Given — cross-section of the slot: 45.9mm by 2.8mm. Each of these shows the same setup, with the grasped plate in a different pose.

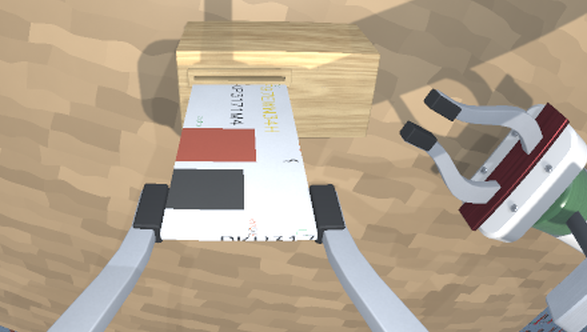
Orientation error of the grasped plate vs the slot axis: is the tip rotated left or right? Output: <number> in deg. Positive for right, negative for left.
0.0
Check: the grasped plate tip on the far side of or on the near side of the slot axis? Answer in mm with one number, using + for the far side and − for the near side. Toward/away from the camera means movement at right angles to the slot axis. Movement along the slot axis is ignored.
0.0
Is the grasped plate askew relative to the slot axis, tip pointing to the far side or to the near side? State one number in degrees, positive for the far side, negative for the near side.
0.0
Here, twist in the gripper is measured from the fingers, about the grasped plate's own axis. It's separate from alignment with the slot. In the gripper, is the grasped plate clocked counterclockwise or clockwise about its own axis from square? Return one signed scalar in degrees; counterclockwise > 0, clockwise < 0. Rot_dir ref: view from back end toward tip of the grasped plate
0.0
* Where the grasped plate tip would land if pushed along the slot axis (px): (239,78)

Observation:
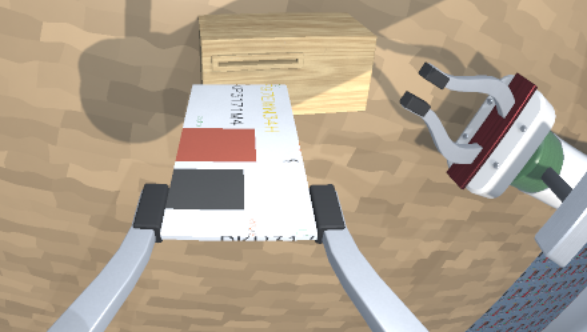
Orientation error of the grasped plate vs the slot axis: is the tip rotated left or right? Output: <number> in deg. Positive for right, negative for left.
6.9
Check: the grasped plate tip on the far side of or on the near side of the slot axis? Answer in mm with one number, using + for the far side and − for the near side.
-6.8
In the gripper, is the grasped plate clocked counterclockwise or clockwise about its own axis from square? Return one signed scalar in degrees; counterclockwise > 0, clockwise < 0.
0.0
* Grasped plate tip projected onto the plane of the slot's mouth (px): (232,60)

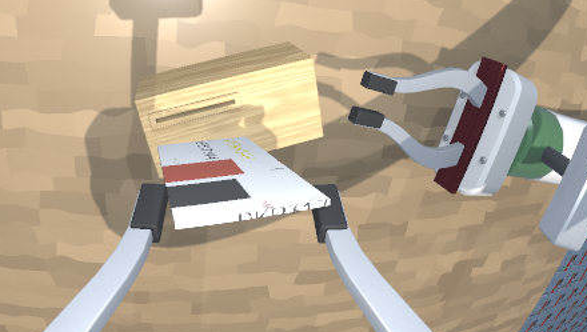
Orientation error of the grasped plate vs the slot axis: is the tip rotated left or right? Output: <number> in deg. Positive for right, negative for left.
-6.4
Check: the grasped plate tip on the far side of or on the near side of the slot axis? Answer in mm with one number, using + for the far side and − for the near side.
7.2
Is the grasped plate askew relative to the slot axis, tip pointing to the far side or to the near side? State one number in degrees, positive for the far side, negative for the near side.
11.4
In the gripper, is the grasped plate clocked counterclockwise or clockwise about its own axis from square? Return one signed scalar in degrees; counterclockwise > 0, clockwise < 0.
3.4
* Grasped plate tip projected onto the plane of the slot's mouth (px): (198,123)

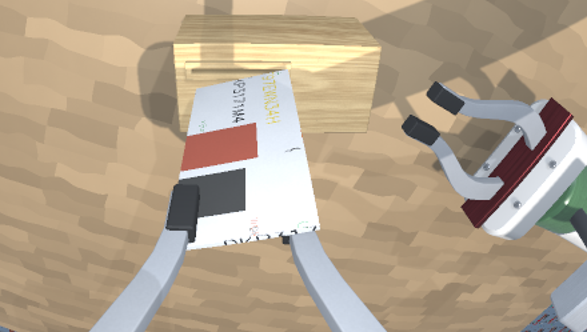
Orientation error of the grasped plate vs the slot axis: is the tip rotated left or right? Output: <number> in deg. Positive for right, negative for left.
0.2
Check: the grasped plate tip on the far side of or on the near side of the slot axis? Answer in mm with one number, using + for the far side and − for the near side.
1.7
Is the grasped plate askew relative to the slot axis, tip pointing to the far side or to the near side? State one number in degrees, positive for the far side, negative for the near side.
-2.4
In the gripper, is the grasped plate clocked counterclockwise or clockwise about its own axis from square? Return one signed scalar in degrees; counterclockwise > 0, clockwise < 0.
14.1
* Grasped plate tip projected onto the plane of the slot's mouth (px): (241,74)
